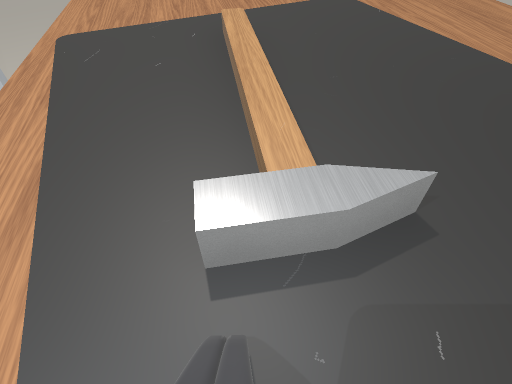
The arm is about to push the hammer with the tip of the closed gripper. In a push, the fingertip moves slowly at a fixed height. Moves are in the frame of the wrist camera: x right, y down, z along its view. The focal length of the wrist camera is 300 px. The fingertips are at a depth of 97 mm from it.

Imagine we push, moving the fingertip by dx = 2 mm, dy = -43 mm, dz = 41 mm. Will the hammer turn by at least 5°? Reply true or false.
true

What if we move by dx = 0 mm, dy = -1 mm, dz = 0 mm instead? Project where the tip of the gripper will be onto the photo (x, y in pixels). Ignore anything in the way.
[227, 339]

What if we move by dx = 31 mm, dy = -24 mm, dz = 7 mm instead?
[317, 263]
